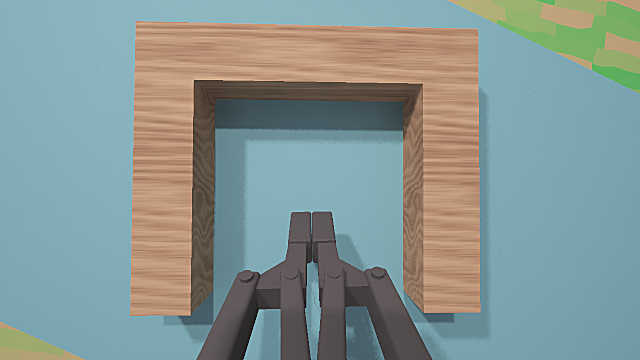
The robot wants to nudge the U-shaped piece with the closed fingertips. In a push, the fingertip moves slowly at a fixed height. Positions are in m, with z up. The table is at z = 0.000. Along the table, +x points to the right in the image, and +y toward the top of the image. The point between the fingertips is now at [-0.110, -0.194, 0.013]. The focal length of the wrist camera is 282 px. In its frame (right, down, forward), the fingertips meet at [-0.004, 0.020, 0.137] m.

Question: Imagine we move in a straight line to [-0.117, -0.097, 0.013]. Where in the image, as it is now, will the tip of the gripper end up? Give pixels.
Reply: [298, 25]

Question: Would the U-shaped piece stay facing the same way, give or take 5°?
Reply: Yes.
